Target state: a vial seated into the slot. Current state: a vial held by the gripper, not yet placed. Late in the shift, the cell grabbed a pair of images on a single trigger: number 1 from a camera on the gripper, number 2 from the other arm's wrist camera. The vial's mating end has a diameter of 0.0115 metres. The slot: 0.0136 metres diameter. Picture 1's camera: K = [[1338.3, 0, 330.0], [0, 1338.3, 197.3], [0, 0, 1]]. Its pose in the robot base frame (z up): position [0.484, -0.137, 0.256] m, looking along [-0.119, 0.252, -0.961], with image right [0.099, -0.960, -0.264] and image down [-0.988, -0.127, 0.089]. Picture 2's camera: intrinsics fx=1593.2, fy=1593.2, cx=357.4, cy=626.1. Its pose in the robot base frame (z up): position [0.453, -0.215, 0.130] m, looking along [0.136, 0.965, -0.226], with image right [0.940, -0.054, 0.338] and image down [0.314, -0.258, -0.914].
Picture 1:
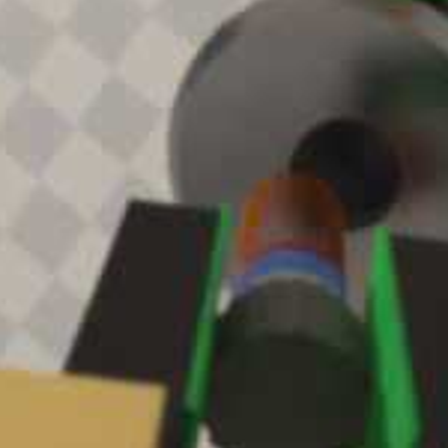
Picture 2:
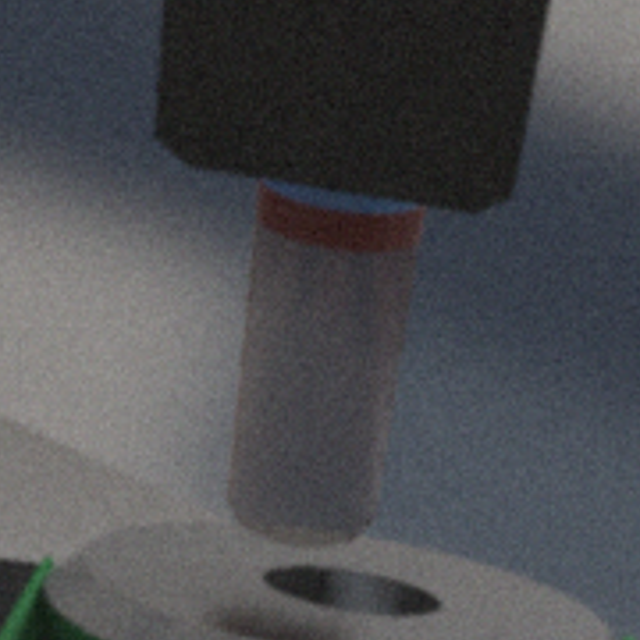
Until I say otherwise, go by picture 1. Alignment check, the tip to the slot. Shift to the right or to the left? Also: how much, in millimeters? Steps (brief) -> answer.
Tip at (292,216), slot at (345,175)
Gap along the axis ≈ 4.2 mm
Pushed straight in, it lands at (303,206)
Its miss has a component of 41.8 px to the left
Scale that way ≈ 8.19 px/mm
Offset = 41.8 / 8.19 = 5.1 mm
Final answer: 5.1 mm right
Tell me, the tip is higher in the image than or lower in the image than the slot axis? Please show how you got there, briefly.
Tip at (292,216), slot at (345,175)
Gap along the axis ≈ 4.2 mm
Pushed straight in, it lands at (303,206)
Its miss has a component of 34.7 px toward the bottom of the picture
Scale that way ≈ 8.17 px/mm
Offset = 34.7 / 8.17 = 4.2 mm
Final answer: Lower
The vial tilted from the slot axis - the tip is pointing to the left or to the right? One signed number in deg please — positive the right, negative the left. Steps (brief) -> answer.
Tip at (292,216)
30 mm back along its center line: (289,324)
If it were straight, that would be at (197,306)
The difference has a component of 87.0 px to the right
At about 10.02 px/mm, that's 87.0 / 10.02 = 8.7 mm
Its rear end leans asin(8.7 / 30) = 17° that way, so its tip points to the left
Final answer: -17
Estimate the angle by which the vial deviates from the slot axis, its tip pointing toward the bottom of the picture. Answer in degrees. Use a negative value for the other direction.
-3
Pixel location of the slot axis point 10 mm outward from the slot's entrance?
(321,198)
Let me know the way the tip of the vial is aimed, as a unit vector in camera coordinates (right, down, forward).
[-0.01, -0.33, 0.95]
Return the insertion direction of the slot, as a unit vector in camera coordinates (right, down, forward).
[0.28, -0.27, 0.92]
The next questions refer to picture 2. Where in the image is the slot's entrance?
(352,589)
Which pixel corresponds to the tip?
(299,514)
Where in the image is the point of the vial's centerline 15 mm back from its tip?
(324,330)
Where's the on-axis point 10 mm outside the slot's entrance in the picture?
(373,458)
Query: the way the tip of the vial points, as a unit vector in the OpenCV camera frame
[-0.14, 0.84, 0.52]
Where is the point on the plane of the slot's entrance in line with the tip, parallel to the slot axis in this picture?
(291,566)
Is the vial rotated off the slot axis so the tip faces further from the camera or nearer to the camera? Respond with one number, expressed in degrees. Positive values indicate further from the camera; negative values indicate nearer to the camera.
+17
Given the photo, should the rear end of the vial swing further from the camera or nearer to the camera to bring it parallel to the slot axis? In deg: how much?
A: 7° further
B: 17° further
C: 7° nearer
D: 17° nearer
B
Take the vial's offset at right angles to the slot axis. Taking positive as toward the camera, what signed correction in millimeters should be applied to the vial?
+4.6 mm
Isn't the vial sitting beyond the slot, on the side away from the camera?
Yes
